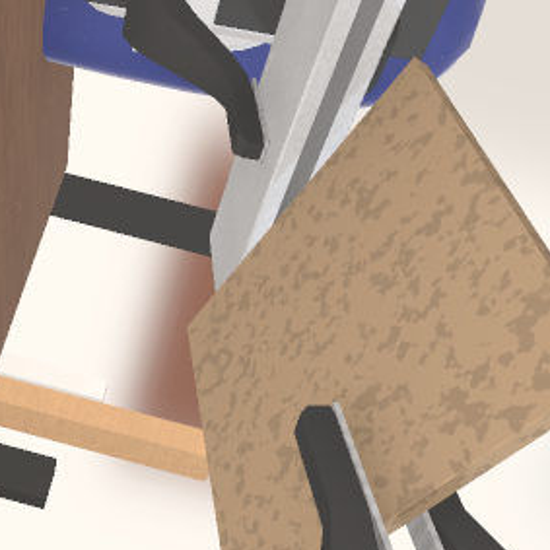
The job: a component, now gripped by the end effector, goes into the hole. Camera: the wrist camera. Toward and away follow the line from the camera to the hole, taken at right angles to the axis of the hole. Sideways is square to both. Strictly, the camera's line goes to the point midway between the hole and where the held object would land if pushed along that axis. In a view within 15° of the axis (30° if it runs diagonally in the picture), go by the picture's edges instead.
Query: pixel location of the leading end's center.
[289, 214]
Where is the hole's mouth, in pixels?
[299, 180]
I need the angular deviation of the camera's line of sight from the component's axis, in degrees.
36°
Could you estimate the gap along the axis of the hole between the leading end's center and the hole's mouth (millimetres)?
2.9 mm
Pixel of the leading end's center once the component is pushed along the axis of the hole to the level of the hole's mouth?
[287, 205]
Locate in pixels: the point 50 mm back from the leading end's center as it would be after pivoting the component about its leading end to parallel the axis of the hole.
[338, 432]
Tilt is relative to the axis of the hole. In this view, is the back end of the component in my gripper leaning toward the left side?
No
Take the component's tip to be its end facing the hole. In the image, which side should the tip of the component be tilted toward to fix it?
Right
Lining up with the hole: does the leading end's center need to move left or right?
Right
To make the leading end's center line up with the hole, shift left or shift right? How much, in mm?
Right, 2.9 mm
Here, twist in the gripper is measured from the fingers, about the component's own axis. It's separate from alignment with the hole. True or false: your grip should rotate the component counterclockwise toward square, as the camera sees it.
True
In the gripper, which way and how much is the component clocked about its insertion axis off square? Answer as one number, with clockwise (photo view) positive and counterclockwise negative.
27°
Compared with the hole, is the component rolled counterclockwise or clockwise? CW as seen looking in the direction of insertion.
Clockwise
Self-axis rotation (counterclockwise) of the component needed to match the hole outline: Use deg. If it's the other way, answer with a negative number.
20
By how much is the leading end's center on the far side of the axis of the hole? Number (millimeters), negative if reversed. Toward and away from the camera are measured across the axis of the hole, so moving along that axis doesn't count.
3.9
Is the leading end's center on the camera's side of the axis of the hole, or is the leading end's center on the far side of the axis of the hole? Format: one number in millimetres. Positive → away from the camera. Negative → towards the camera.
3.9
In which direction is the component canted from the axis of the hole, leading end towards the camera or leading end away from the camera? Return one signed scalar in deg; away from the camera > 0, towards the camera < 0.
-2
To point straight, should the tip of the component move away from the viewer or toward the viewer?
away
